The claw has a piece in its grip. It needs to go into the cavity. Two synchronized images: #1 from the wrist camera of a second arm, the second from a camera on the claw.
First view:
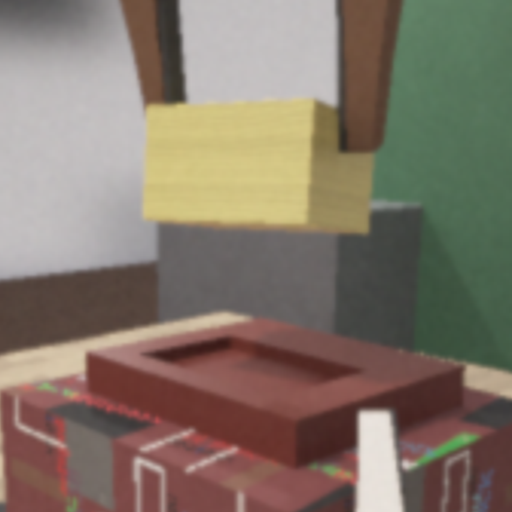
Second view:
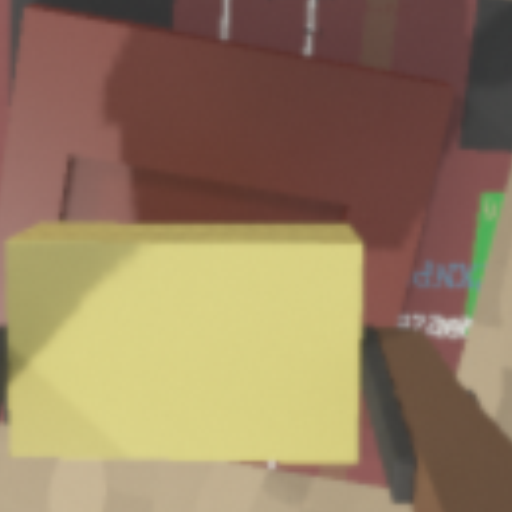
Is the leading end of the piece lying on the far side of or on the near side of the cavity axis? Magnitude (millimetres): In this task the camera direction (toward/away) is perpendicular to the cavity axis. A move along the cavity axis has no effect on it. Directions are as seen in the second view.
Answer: Near side, 1.1 mm
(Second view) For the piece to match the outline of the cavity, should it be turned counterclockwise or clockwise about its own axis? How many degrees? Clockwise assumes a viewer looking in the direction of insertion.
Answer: Clockwise, 10°
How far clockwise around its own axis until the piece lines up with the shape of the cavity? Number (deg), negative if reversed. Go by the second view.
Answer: 10
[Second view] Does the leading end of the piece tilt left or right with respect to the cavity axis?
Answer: Right
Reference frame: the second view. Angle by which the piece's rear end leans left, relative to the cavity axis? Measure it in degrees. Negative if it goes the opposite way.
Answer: 3
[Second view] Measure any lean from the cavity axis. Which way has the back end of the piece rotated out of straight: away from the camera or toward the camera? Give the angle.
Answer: Toward the camera, 8°
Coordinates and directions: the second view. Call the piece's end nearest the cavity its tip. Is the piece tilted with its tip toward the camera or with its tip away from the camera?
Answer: It's tilted 8° with its tip away from the camera.
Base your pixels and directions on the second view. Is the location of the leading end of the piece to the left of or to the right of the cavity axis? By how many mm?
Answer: Right, 0.2 mm
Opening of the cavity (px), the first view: (250, 362)
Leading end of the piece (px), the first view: (255, 226)
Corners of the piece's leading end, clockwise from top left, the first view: (142, 219), (306, 225), (368, 233), (216, 227)
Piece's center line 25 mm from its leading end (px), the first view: (261, 118)
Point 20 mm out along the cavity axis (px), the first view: (251, 281)
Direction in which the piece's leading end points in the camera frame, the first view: [-0.06, 0.99, 0.13]
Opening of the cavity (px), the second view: (193, 268)
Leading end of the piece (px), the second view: (193, 319)
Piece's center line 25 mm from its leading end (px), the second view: (183, 351)
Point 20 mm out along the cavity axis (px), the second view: (192, 301)
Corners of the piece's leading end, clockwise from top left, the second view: (41, 222), (348, 225), (344, 414), (44, 410)
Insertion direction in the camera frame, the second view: [0.00, -0.30, 0.95]
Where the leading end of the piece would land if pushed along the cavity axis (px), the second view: (194, 262)
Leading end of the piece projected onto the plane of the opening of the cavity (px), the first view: (253, 361)
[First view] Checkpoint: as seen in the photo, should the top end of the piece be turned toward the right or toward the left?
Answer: left
